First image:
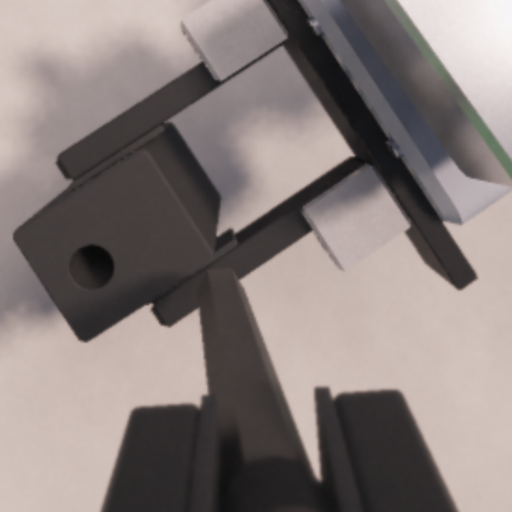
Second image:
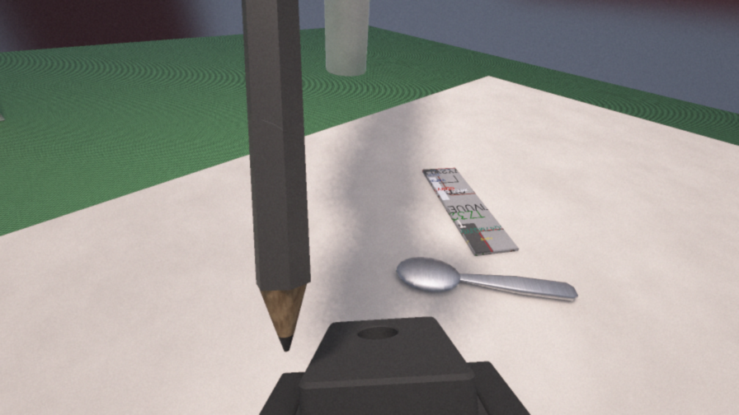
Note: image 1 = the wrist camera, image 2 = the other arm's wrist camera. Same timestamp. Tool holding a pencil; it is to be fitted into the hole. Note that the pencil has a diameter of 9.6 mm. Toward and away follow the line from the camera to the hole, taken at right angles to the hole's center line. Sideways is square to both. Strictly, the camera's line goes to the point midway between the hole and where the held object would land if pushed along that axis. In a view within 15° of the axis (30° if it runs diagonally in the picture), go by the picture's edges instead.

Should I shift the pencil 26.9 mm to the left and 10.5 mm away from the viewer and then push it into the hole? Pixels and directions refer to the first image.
No. Tilt the pencil's tail end 3° to the left and 7° away from the viewer, pivoting on its leading end. Then make that move, and slide it straight in.
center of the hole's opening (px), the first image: [91, 267]
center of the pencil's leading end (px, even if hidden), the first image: [217, 275]
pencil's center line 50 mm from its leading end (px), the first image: [237, 358]
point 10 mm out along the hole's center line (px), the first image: [80, 283]
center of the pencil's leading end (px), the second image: [286, 350]
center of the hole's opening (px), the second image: [377, 331]
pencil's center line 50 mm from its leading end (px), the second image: [272, 59]
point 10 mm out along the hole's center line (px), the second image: [375, 291]
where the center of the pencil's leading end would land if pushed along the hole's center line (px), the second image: [288, 382]
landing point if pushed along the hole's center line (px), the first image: [217, 267]

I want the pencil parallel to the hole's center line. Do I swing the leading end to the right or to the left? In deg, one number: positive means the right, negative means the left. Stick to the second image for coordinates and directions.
+1

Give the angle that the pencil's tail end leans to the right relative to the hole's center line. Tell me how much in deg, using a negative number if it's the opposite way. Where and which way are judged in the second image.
+1

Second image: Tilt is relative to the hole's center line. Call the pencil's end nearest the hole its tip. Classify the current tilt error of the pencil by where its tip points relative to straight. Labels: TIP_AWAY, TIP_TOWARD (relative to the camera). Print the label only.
TIP_AWAY

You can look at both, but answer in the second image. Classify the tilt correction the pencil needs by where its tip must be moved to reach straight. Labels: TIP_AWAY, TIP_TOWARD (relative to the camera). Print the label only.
TIP_TOWARD
